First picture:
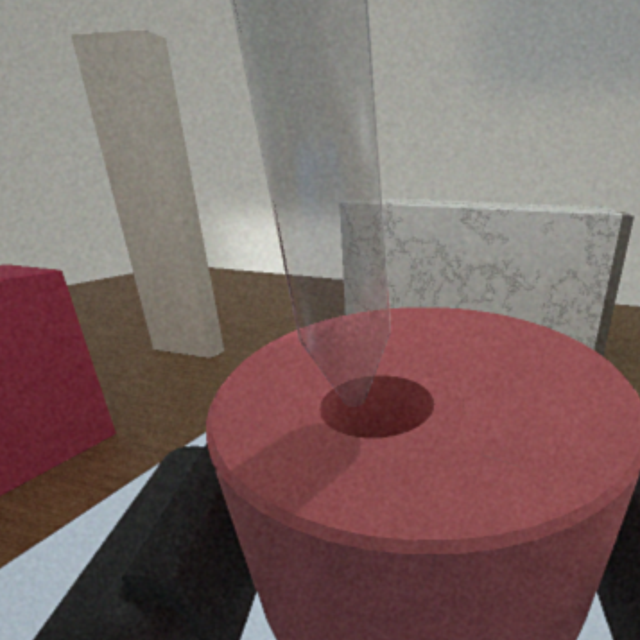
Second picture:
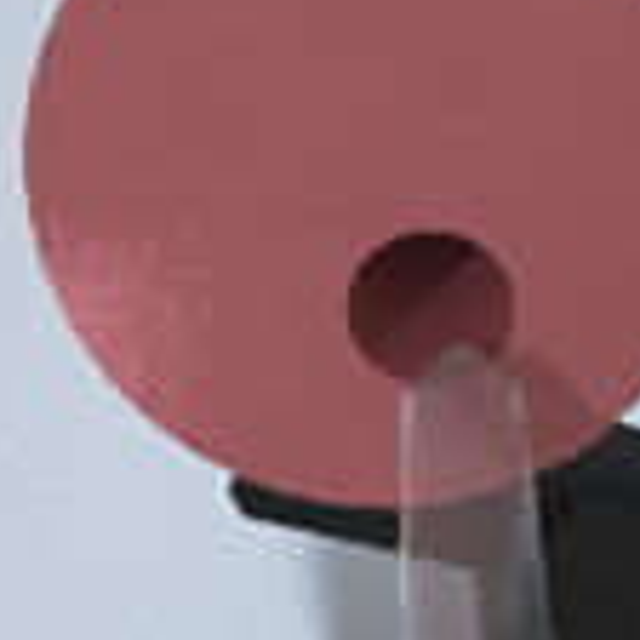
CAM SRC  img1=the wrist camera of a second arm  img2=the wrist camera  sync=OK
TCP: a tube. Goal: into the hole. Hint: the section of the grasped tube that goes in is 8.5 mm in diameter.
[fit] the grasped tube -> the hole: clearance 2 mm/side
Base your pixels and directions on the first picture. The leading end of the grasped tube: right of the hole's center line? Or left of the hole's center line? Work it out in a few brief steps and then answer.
Leading end at x=354, y=401, hole at x=377, y=403
Gap along the axis ≈ 2.2 mm
Pushed straight in, it lands at x=356, y=418
Its miss has a component of 22.2 px left
Scale that way ≈ 9.45 px/mm
Offset = 22.2 / 9.45 = 2.3 mm
=> Left

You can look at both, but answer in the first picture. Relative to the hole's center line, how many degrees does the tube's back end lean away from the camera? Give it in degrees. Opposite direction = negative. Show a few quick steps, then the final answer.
If it were straight, the tube would be seen about 58° from end-on
It's seen about 58° from end-on
Its back end leans 58 - 58 = 0°
=> 0

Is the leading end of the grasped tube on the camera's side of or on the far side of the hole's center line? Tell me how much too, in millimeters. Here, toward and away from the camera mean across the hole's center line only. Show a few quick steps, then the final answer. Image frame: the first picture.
The first picture: leading end at x=354, y=401, hole at x=377, y=403
The second picture: leading end at x=461, y=358, hole at x=431, y=311
Let g be the gap along the axis, d the offset away from the first picture's camera, and s the offset to the right in the first picture
s ≈ -2.3 mm
In the first picture it looks 0.4 mm out along the axis: 0.84 g + 0.54 d + 0.02 s = 0.4
In the second picture it looks 2.1 mm across the axis (right is positive): -0.99 d + 0.17 s = 2.1
Solving: g = 2.1 mm, d = -2.5 mm
=> 2.5 mm to the camera's side

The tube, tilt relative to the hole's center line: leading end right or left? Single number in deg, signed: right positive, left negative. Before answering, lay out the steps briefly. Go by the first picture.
Leading end at x=354, y=401
20 mm back along its center line: x=325, y=180
If it were straight, that would be at x=332, y=180
The difference has a component of 7.9 px left
At about 13.36 px/mm, that's 7.9 / 13.36 = 0.6 mm
Its back end leans asin(0.6 / 20) = 2° that way, so its leading end points right
=> 2
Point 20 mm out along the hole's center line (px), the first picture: x=364, y=205
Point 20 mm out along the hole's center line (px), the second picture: x=434, y=454
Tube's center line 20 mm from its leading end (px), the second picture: x=468, y=517
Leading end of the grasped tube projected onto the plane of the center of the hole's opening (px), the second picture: x=460, y=344
